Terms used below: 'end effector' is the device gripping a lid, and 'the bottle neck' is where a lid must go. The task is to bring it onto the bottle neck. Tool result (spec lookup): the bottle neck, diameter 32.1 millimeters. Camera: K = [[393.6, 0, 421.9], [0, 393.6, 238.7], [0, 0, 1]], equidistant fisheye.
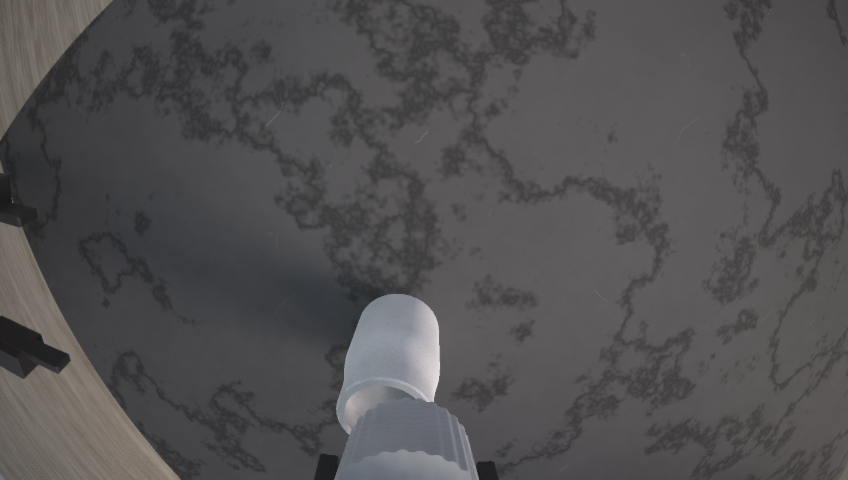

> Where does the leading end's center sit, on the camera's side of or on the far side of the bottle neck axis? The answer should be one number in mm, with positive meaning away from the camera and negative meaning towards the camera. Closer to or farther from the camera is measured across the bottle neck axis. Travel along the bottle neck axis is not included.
+2

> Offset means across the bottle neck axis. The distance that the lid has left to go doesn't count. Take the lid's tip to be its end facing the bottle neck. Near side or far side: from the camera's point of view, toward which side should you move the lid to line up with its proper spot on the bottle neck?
Near side

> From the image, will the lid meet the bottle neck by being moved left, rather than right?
Yes

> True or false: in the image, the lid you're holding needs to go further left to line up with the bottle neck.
True

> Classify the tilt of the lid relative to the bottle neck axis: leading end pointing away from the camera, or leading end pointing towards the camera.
Away
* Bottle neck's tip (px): (384, 417)
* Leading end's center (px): (408, 451)
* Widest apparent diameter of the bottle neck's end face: 95 px
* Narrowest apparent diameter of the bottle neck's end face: 68 px
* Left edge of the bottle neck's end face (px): (337, 410)
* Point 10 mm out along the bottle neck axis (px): (381, 438)
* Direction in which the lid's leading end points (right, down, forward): [-0.01, 0.01, 1.00]
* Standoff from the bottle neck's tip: 13 mm
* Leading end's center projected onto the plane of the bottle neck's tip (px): (410, 423)
